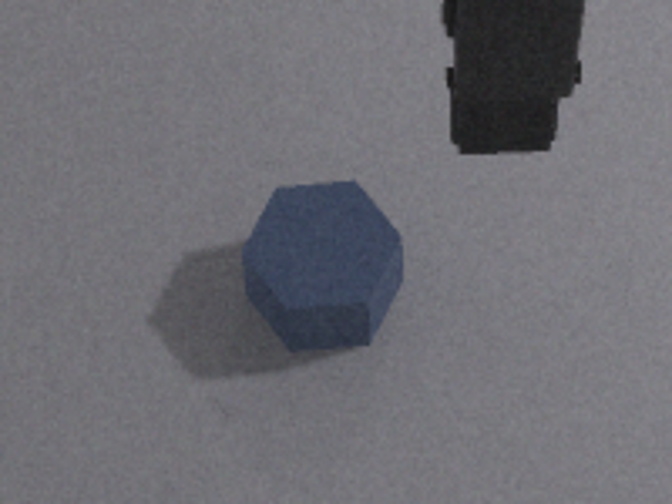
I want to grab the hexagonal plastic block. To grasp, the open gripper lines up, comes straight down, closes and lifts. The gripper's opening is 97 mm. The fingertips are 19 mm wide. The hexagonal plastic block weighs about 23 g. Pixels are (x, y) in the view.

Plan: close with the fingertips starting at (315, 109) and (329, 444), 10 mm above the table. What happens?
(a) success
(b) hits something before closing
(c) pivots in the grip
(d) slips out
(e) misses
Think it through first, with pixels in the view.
Way in: clear.
The fingers overlap it by 14 mm from their tips.
Width at the pads: 35 mm
Once gripped, the pads press on it head-on.
Weight: about 23 g
Center of mass: (323, 266), 0 mm horizontally from the middle of where it's gripped
The pads can hold that.
Answer: a
